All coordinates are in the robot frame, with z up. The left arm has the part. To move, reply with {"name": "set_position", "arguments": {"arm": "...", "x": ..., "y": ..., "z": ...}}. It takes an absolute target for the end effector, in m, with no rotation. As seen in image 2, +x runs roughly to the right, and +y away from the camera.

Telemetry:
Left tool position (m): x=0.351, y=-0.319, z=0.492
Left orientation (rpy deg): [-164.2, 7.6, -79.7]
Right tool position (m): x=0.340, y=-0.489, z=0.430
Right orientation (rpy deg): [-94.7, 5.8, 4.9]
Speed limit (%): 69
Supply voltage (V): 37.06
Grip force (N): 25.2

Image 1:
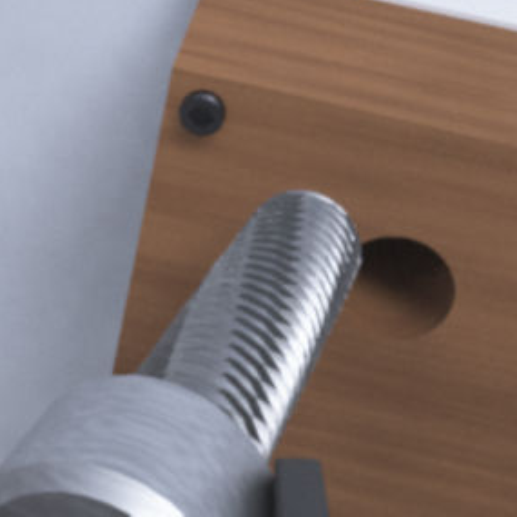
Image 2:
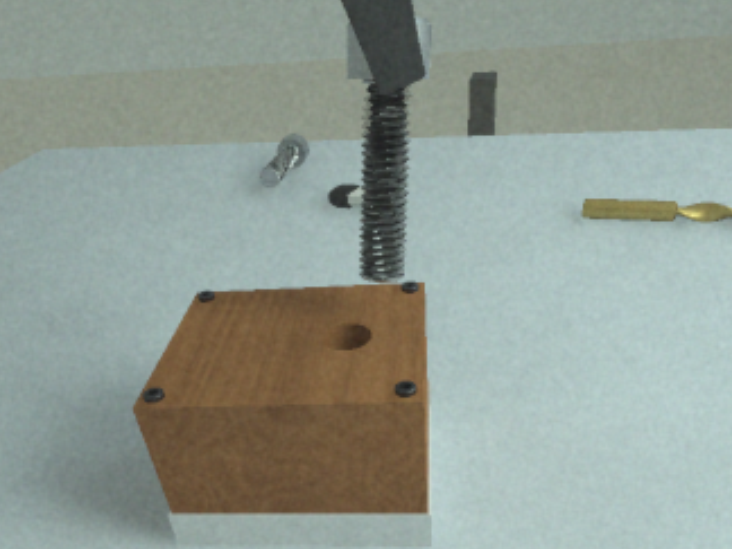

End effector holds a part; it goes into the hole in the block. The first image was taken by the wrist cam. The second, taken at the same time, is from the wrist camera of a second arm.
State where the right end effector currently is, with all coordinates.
x=0.340, y=-0.489, z=0.430

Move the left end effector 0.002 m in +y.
{"name": "set_position", "arguments": {"arm": "left", "x": 0.351, "y": -0.317, "z": 0.492}}

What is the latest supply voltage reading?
37.06 V
